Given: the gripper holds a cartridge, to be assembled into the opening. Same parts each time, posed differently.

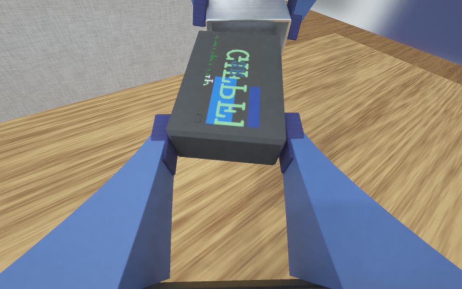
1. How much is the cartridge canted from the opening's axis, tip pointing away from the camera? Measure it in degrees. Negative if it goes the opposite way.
4

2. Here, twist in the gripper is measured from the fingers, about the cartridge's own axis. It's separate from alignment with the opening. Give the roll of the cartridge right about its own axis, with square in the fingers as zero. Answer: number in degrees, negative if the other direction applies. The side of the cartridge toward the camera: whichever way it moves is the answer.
0

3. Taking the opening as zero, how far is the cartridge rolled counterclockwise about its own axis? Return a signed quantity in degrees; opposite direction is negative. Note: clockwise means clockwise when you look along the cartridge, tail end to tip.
0

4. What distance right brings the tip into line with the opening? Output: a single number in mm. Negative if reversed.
4.6

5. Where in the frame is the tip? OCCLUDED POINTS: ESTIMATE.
x=238, y=48

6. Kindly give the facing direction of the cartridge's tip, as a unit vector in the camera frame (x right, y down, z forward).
[0.10, -0.84, 0.53]

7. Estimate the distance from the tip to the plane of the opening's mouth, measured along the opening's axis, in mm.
6.7 mm

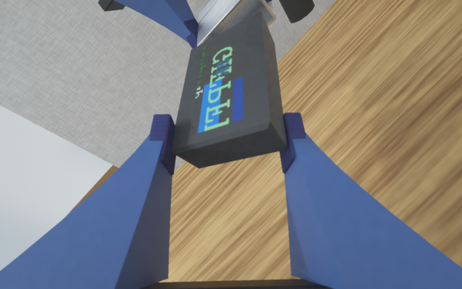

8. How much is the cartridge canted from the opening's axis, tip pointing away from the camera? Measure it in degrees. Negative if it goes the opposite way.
0

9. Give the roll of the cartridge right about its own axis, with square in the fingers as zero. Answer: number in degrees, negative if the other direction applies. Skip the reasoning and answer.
-30

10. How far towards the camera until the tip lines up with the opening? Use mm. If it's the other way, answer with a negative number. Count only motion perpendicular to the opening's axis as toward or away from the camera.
-2.1

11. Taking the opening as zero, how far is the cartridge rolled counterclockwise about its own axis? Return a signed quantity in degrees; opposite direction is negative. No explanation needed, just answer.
-15

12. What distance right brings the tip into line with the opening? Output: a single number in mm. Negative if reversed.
1.9

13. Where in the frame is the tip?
x=232, y=45

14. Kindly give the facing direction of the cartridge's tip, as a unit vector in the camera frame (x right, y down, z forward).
[0.03, -0.86, 0.50]

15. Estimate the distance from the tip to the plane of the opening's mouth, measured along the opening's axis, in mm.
13.0 mm

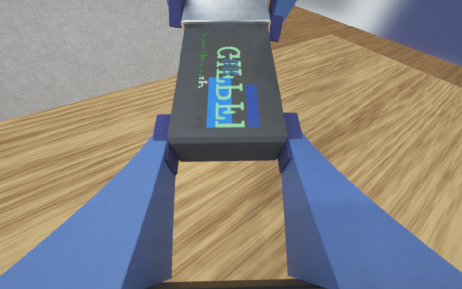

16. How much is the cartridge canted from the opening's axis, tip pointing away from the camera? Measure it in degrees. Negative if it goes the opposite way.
0

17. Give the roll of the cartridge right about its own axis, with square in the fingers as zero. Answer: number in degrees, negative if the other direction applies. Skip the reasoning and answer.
0

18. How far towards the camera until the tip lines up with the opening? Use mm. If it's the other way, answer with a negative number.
0.0

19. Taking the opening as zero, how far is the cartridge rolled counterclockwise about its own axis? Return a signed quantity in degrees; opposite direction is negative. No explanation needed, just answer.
0

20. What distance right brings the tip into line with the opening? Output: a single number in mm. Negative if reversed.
0.0

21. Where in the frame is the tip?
x=226, y=43

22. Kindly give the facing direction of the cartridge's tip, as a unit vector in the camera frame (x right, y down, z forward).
[-0.02, -0.87, 0.49]

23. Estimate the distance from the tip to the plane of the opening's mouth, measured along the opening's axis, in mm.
1.8 mm

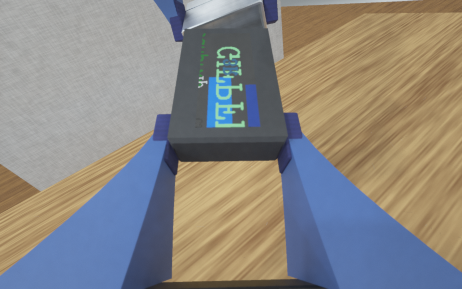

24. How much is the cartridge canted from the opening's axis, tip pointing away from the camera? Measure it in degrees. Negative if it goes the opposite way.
-6

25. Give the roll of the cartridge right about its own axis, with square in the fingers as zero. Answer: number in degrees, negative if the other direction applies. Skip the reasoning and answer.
0

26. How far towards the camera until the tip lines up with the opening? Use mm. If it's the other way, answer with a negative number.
-0.1

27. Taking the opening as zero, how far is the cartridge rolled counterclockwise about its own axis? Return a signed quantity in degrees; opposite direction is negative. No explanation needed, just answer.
-18

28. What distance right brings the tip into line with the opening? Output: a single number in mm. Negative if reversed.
0.2

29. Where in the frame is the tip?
x=226, y=43

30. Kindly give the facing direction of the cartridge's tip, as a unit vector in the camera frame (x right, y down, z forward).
[-0.02, -0.87, 0.49]

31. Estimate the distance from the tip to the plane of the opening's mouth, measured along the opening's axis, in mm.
6.9 mm

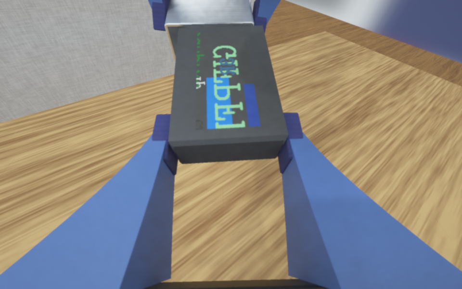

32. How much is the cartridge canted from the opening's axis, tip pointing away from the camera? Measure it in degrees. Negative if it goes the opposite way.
-1

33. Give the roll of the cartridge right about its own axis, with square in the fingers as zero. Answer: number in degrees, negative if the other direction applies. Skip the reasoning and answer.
0

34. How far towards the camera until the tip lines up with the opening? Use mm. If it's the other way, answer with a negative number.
-2.0

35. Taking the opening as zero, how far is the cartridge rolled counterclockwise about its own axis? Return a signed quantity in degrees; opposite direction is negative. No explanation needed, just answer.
0

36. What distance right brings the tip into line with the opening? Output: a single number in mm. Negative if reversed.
-5.0

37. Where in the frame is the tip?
x=221, y=42

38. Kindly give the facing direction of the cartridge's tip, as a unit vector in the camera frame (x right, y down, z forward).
[-0.07, -0.88, 0.47]

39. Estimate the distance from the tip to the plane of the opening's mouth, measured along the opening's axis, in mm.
1.7 mm

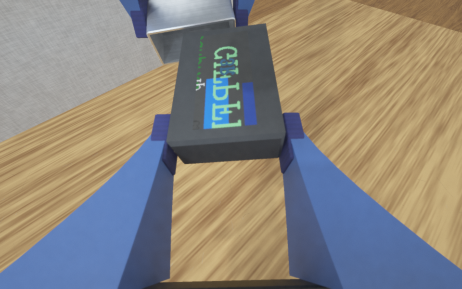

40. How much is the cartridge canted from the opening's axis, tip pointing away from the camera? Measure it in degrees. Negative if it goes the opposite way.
7

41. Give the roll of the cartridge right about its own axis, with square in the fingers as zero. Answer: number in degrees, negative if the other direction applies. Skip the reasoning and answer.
-7

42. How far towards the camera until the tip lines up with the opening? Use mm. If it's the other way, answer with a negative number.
-0.3

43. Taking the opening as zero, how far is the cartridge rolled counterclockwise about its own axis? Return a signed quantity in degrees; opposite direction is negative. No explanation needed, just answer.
2

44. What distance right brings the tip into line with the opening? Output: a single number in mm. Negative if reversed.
-15.0

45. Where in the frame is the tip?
x=226, y=43

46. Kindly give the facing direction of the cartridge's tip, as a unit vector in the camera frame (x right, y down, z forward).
[-0.02, -0.87, 0.49]

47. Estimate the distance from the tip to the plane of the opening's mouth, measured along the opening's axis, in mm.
3.0 mm

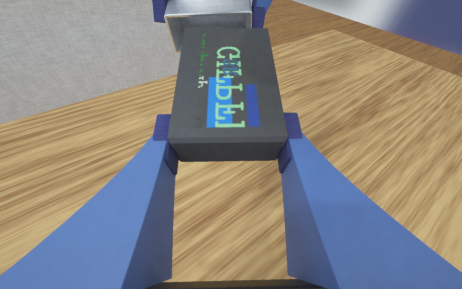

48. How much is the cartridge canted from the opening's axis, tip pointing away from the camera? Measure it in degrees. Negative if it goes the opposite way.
0

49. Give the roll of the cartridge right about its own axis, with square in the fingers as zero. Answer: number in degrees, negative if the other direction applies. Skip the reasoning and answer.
0

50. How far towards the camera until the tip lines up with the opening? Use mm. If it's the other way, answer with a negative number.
0.2

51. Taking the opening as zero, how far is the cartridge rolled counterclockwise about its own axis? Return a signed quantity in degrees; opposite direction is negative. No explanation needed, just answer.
-2

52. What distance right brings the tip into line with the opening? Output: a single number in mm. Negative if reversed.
-8.2

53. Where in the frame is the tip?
x=226, y=43

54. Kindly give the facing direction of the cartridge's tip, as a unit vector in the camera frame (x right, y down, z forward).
[-0.02, -0.87, 0.49]

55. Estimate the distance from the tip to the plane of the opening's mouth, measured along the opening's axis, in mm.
6.5 mm

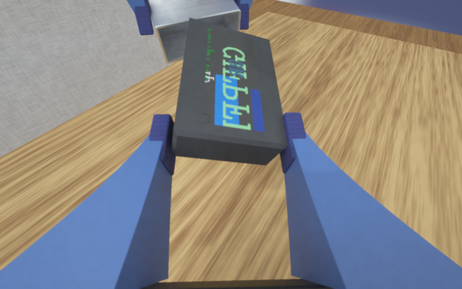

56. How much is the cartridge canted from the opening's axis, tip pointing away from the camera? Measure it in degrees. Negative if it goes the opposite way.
9

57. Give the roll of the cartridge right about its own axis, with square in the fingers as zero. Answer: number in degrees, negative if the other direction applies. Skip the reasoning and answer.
16

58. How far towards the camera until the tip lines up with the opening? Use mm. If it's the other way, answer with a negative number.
3.5

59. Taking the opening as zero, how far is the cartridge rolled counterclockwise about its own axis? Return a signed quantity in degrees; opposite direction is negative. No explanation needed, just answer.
-16

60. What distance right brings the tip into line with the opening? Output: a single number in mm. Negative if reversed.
-9.7

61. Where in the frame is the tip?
x=226, y=43

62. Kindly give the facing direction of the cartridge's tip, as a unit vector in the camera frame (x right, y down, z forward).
[-0.02, -0.87, 0.49]

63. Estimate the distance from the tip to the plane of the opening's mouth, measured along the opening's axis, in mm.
8.0 mm
